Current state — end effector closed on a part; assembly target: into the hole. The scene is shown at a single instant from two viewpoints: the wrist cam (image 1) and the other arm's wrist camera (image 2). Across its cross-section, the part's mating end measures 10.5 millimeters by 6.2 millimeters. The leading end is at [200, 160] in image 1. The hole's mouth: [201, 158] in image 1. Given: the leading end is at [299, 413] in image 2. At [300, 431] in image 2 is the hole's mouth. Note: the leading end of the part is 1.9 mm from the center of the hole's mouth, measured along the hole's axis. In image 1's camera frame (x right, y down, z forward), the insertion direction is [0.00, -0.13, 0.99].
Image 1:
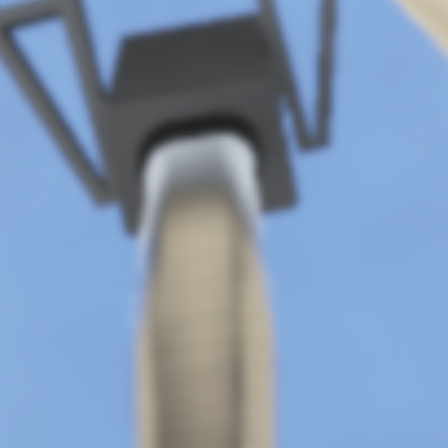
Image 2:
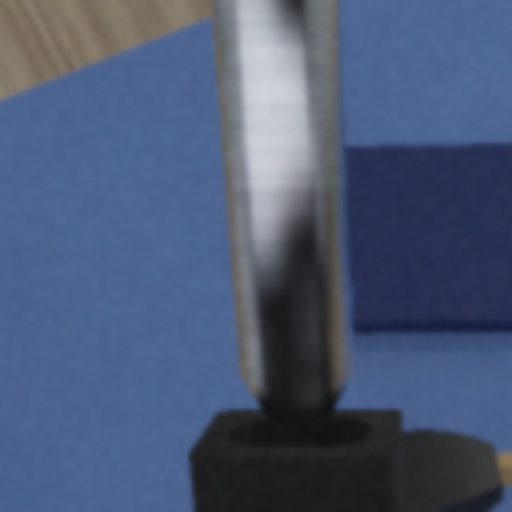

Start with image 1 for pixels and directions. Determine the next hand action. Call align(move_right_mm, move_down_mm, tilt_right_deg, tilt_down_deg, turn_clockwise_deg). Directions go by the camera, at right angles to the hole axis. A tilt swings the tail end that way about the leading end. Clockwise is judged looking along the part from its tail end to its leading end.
align(0.1, 0.3, 0, 0, 0)
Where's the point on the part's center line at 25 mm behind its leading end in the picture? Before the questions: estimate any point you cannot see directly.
[201, 235]
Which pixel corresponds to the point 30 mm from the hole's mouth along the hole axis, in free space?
[202, 250]
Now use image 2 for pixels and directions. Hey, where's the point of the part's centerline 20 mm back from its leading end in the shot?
[286, 188]
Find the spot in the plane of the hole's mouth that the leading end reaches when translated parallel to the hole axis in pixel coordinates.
[300, 432]
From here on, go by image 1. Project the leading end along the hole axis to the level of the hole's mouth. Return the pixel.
[200, 155]
